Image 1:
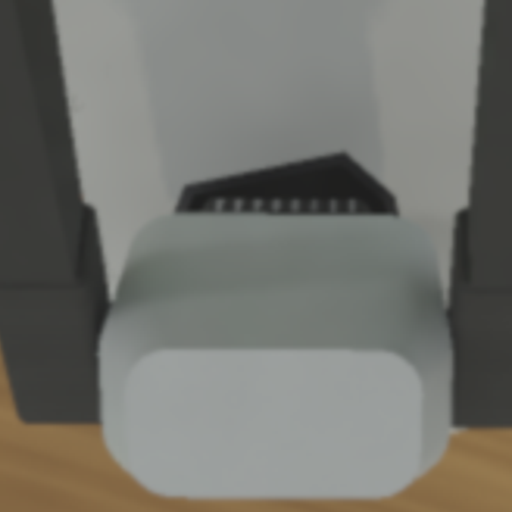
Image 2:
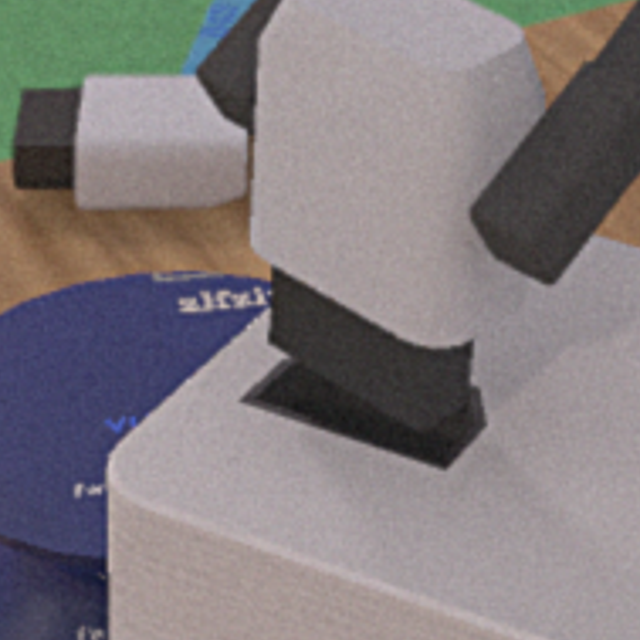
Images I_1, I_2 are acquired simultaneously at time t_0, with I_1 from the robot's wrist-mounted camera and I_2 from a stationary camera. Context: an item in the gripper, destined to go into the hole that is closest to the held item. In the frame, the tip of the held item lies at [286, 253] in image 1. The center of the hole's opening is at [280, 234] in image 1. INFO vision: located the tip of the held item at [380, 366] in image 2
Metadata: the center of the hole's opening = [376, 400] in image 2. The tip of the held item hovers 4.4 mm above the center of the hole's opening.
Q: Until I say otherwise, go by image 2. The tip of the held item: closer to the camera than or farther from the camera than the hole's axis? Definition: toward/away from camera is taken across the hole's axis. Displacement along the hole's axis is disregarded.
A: Closer
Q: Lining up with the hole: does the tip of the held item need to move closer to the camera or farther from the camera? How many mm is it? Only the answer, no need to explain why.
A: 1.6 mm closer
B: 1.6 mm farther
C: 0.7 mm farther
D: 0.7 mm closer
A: C
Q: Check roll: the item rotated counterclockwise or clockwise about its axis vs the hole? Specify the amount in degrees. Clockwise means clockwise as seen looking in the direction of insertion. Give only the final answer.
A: Clockwise, 13°
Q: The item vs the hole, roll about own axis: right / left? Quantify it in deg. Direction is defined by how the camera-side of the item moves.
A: Left, 13°
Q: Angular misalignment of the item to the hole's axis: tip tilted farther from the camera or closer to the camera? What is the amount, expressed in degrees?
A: Farther, 1°
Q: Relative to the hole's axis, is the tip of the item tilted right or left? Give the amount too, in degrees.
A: Left, 2°
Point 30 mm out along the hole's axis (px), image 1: [257, 355]
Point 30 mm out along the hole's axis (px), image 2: [382, 134]
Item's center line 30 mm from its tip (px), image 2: [399, 100]
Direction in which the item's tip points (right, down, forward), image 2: [-0.12, 0.90, 0.41]
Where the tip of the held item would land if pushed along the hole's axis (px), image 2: [380, 404]
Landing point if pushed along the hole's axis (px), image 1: [289, 237]
